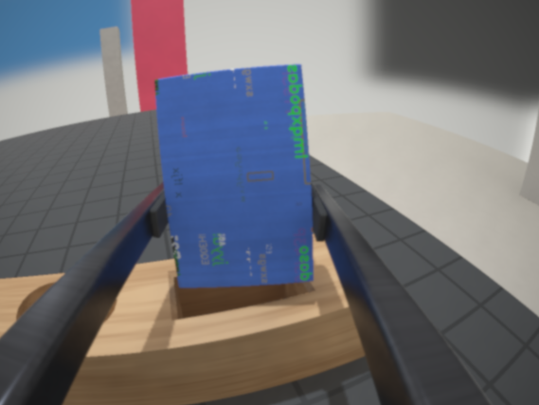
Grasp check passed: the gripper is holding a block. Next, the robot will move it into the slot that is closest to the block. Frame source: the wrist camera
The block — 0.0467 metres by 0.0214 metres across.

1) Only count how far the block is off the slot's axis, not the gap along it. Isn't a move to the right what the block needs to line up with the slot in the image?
No
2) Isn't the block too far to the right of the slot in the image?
Yes
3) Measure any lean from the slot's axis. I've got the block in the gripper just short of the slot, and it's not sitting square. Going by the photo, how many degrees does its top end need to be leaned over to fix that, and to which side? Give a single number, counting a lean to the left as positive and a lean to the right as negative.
-2°
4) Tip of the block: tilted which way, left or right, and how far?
2° to the right
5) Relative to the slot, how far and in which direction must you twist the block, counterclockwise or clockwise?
Twist it 16° counterclockwise.
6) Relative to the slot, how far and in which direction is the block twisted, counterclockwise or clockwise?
It's twisted 16° clockwise.
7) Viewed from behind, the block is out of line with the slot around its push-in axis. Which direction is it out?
Clockwise
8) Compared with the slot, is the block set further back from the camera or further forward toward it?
Further forward
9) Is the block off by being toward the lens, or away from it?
Toward the lens, 2 mm.
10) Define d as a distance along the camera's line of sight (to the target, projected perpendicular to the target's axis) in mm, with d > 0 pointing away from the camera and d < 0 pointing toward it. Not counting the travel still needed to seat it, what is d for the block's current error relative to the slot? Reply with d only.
-2
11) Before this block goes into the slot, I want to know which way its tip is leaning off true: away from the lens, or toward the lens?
Toward the lens
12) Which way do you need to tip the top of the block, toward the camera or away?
toward
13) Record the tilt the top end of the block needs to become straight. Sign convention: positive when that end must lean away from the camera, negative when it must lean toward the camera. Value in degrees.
-16°
